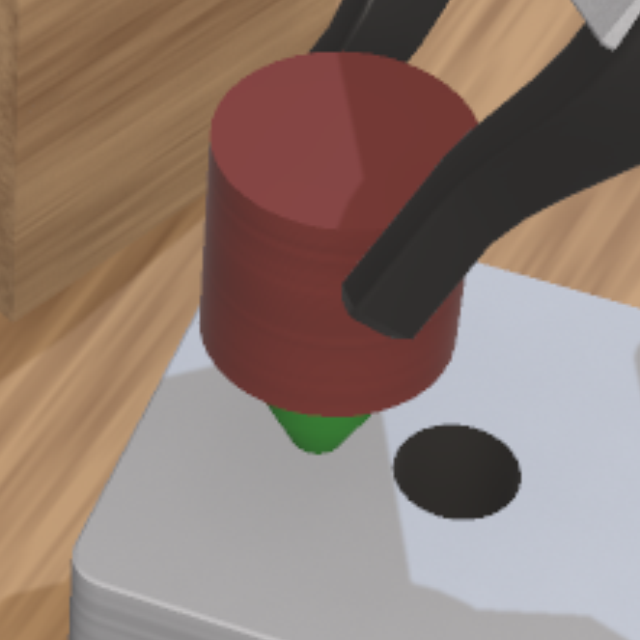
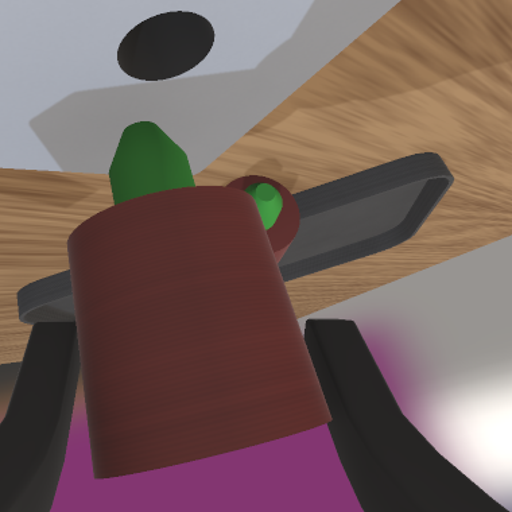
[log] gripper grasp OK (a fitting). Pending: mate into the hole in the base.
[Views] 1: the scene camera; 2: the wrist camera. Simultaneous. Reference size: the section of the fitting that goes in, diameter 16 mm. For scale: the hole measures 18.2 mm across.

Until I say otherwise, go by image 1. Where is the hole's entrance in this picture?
[457, 471]

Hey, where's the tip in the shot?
[316, 435]

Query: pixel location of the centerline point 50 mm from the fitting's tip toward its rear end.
[343, 171]

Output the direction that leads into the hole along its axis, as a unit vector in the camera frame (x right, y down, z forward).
[0.02, 0.66, 0.75]

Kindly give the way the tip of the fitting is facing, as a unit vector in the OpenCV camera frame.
[0.02, 0.69, 0.73]

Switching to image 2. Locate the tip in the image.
[140, 131]

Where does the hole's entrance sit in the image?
[166, 48]

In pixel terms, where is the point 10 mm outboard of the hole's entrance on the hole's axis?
[181, 92]

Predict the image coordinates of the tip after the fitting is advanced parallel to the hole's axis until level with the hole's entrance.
[135, 114]

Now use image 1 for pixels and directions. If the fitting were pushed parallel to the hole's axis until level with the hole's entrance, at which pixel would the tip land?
[314, 455]

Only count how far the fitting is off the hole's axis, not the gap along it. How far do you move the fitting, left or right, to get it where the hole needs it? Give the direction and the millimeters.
20.3 mm right

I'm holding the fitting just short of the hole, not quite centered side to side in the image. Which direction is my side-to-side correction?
Rightward.

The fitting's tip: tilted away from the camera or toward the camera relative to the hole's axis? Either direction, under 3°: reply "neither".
neither

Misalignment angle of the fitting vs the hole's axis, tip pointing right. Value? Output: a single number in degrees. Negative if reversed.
+1

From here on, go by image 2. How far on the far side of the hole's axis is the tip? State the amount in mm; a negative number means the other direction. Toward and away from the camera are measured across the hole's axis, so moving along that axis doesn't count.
+18.0

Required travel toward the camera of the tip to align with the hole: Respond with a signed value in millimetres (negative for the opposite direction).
+18.0
